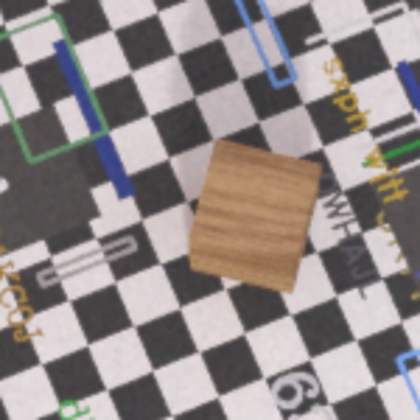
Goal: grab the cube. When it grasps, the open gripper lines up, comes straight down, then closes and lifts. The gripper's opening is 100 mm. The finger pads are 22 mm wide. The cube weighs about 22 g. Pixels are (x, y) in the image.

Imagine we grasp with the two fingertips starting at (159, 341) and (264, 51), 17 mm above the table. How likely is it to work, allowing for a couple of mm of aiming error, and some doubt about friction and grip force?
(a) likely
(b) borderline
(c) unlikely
a
